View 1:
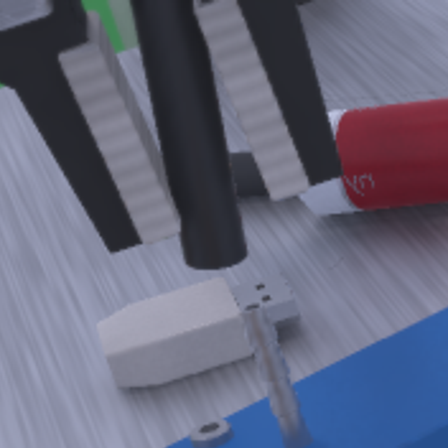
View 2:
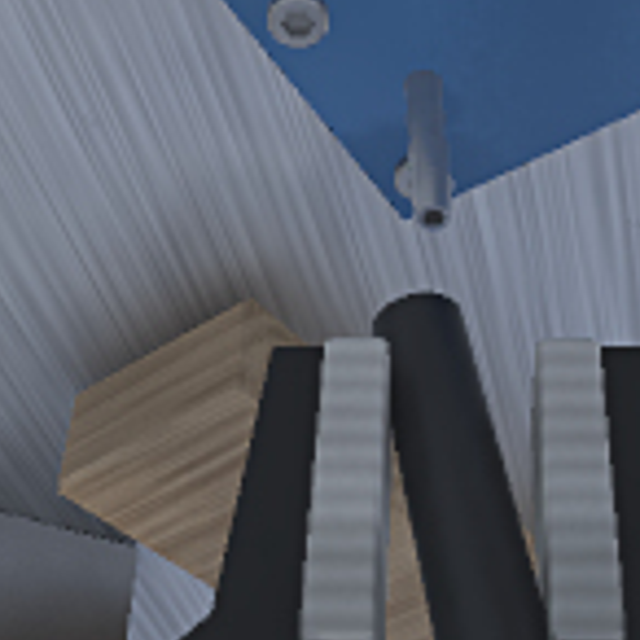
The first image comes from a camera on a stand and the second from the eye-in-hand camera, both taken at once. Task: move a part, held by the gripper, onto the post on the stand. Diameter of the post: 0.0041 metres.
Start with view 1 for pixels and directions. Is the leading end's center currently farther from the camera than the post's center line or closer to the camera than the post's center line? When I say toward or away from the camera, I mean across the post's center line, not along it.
closer
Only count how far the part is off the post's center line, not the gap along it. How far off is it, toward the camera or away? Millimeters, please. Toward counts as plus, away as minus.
+4 mm
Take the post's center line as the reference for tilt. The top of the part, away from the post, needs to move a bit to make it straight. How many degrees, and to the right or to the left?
7° to the left
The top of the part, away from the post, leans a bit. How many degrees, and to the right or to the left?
7° to the right
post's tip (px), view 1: (252, 306)
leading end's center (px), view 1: (216, 259)
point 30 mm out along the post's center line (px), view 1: (177, 87)
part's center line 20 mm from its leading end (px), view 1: (185, 105)
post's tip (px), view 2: (433, 218)
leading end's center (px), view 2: (417, 322)
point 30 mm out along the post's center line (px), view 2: (455, 488)
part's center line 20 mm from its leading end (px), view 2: (461, 509)
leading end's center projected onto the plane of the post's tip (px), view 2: (413, 253)
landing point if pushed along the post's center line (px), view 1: (238, 322)
